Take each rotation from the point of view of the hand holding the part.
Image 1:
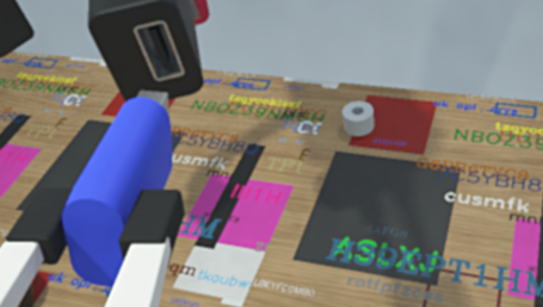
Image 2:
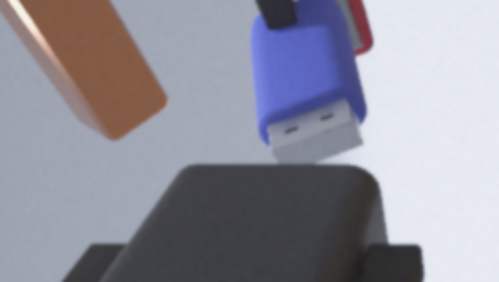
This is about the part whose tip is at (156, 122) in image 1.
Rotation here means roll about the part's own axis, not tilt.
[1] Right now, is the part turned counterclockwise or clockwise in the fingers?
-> Clockwise
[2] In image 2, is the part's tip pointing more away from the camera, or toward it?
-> Toward
